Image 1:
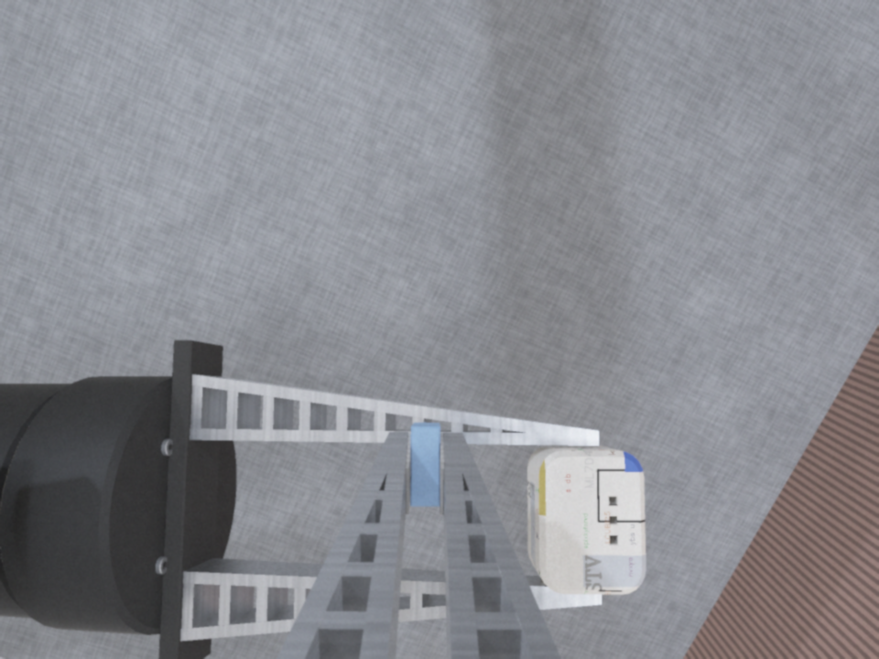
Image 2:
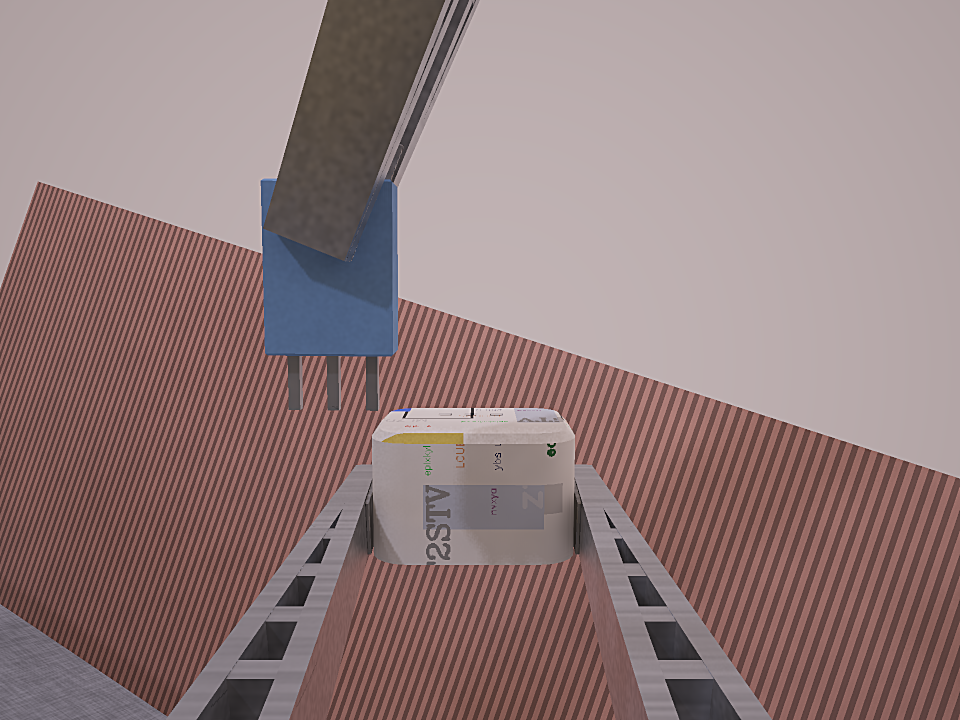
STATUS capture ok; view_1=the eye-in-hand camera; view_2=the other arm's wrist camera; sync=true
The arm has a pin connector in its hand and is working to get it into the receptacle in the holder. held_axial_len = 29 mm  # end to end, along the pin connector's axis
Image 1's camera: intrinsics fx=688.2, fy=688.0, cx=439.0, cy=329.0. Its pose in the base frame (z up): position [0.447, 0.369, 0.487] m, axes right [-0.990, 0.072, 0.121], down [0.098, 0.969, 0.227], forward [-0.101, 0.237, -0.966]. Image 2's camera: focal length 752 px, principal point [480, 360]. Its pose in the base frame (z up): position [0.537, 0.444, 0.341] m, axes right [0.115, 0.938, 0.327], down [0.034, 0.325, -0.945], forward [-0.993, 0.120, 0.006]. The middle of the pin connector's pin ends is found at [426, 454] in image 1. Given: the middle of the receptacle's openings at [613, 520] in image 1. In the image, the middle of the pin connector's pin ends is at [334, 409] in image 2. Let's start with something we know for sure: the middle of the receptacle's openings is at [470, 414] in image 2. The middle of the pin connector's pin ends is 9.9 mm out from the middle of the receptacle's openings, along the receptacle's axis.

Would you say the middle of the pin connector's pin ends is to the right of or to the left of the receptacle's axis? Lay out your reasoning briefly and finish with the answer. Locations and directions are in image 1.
Tip at [426, 454], receptacle at [613, 520]
Gap along the axis ≈ 9.9 mm
Pushed straight in, it lands at [427, 451]
Its miss has a component of 185.7 px to the left
Scale that way ≈ 3.82 px/mm
Offset = 185.7 / 3.82 = 48.6 mm
So: left
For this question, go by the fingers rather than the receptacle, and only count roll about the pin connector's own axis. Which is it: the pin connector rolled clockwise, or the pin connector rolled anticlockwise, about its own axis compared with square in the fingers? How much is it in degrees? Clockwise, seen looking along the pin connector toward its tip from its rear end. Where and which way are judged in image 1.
0°
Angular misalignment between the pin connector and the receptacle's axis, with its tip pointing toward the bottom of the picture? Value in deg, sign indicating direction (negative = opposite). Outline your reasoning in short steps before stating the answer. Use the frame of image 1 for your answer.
Tip at [426, 454]
20 mm back along its center line: [425, 462]
If it were straight, that would be at [426, 461]
The difference has a component of 0.8 px toward the bottom of the picture
At about 4.62 px/mm, that's 0.8 / 4.62 = 0.2 mm
Its rear end leans asin(0.2 / 20) = 1° that way, so its tip points toward the top of the picture
So: -1
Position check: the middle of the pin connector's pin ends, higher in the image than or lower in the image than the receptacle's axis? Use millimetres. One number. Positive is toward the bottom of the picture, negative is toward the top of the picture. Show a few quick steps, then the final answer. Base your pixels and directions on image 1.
Tip at [426, 454], receptacle at [613, 520]
Gap along the axis ≈ 9.9 mm
Pushed straight in, it lands at [427, 451]
Its miss has a component of 69.1 px toward the top of the picture
Scale that way ≈ 3.89 px/mm
Offset = 69.1 / 3.89 = 17.8 mm
So: -17.8
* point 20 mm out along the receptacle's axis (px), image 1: [636, 535]
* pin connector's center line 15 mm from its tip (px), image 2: [332, 295]
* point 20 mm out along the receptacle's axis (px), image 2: [470, 313]
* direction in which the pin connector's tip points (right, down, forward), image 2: [-0.01, 0.99, 0.12]
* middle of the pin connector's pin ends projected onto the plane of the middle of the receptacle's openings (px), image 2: [336, 482]
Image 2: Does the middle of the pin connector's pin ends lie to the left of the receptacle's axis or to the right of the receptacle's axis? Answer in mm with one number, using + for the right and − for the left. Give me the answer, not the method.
-21.5
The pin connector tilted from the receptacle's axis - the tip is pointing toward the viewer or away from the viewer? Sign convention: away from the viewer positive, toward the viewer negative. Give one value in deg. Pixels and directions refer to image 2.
0
